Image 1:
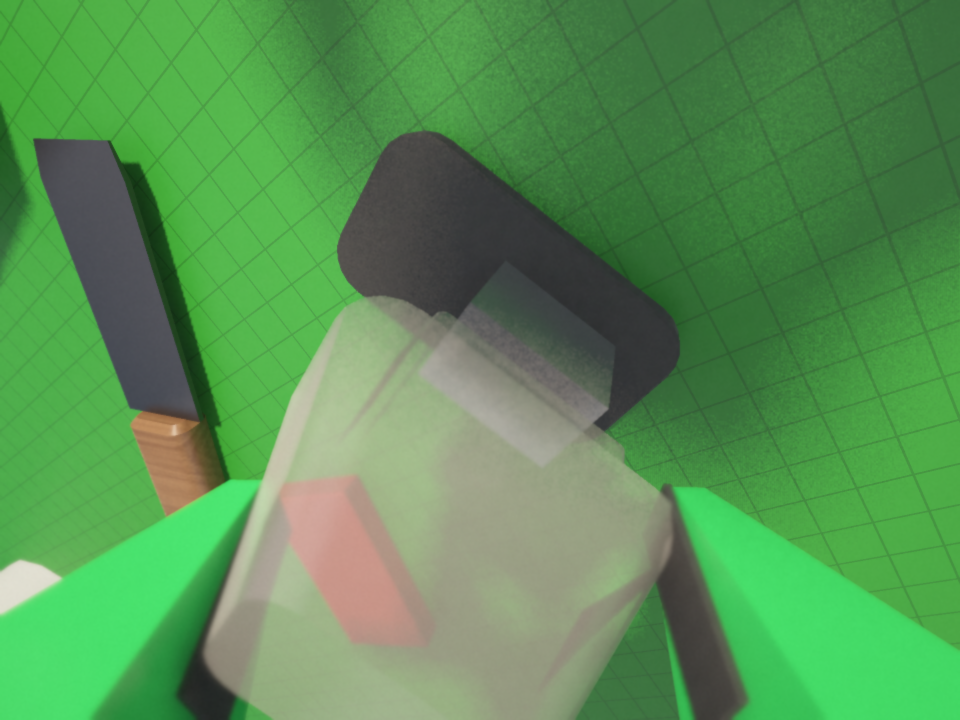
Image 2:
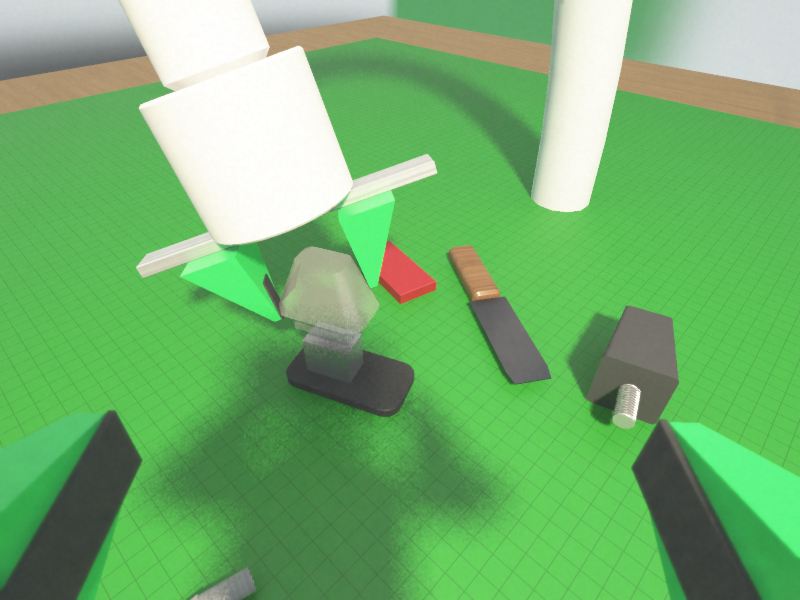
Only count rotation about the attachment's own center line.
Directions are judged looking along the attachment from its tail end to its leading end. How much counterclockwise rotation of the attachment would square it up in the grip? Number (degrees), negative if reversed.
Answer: 32.8
